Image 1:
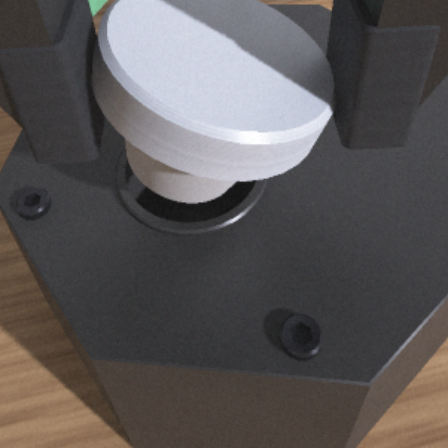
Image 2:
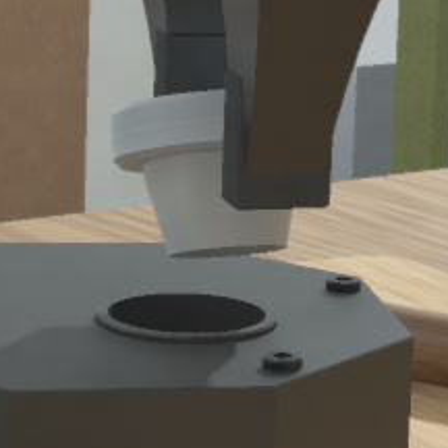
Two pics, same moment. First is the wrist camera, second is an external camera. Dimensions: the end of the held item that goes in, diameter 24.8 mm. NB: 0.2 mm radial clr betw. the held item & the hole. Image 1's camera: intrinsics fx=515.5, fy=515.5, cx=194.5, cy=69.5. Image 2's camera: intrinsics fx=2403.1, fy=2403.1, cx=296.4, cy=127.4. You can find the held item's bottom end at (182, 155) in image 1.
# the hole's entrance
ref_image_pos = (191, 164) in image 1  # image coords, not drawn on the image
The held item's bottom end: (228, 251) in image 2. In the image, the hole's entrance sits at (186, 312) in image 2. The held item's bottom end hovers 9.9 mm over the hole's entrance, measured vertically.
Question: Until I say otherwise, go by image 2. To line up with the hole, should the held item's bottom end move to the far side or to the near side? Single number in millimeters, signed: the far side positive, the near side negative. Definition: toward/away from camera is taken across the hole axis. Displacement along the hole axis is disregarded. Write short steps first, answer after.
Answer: Image 2: bottom at (228, 251), hole at (186, 312)
Image 1: bottom at (182, 155), hole at (191, 164)
Let g be the gap along the axis, d the offset away from image 2's camera, and s the offset to the right in image 2
s ≈ 6.3 mm
In image 2 it looks 9.8 mm out along the axis: 0.97 g + 0.25 d = 9.8
In image 1 it looks -1.4 mm across the axis (right is positive): 0.93 d - 0.36 s = -1.4
Solving: g = 9.9 mm, d = 0.9 mm
So: -0.9
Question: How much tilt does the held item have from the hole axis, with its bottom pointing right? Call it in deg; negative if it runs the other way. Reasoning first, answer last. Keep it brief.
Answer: Bottom at (228, 251)
20 mm back along its center line: (219, 127)
If it were straight, that would be at (232, 128)
The difference has a component of 13.3 px left
At about 6.29 px/mm, that's 13.3 / 6.29 = 2.1 mm
Its upper end leans asin(2.1 / 20) = 6° that way, so its bottom points right
So: 6
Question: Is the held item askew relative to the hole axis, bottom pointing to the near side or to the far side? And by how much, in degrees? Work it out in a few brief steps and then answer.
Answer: If it were straight, the held item would be seen about 77° from end-on
It's seen about 95° from end-on
Its upper end leans 95 - 77 = 18° to the far side, so its bottom points to the near side
So: 18° to the near side
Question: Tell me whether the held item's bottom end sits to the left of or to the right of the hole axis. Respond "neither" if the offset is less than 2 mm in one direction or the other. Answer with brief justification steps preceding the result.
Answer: Bottom at (228, 251), hole at (186, 312)
Gap along the axis ≈ 9.9 mm
Pushed straight in, it lands at (226, 312)
Its miss has a component of 39.3 px right
Scale that way ≈ 6.27 px/mm
Offset = 39.3 / 6.27 = 6.3 mm
So: right
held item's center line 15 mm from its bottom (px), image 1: (206, 90)
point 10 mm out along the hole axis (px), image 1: (187, 127)
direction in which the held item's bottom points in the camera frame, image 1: [-0.26, 0.75, 0.60]
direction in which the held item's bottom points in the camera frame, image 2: [0.08, 0.99, -0.13]
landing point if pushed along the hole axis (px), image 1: (186, 192)
